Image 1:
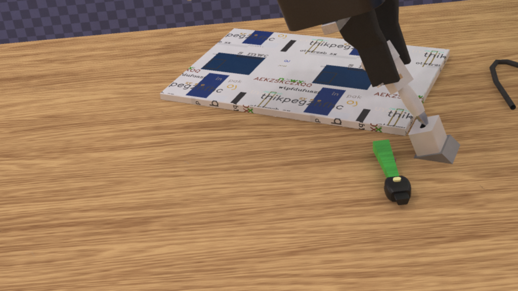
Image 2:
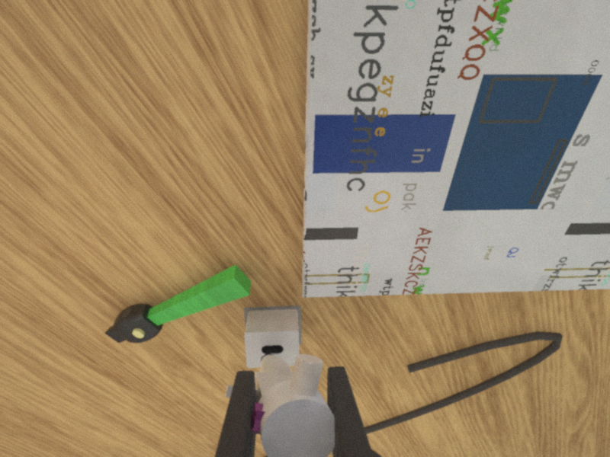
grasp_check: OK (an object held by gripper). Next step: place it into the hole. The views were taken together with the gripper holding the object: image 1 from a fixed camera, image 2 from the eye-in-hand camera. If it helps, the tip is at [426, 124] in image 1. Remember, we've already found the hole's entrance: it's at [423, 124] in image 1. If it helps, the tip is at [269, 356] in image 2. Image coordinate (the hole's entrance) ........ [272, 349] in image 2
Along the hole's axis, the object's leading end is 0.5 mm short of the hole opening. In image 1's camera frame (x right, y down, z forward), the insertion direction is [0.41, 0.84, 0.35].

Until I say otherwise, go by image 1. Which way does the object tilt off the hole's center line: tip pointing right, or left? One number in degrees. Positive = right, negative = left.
11.5

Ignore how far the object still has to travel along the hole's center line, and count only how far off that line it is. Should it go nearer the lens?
No

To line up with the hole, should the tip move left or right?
Left

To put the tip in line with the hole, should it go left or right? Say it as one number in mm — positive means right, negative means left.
-1.8

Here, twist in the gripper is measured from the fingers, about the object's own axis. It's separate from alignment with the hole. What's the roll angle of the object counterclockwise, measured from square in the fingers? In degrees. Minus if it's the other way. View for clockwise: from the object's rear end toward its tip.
-14.3

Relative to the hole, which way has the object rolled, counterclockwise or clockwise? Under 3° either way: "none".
Clockwise

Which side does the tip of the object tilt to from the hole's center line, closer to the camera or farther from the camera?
Closer
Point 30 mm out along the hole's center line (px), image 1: [408, 84]
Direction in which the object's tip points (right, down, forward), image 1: [0.55, 0.83, 0.04]
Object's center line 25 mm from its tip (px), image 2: [279, 381]
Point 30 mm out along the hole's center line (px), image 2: [270, 406]
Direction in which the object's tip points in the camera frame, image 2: [-0.22, -0.02, 0.98]
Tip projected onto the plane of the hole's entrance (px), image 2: [269, 355]
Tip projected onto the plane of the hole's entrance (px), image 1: [427, 125]
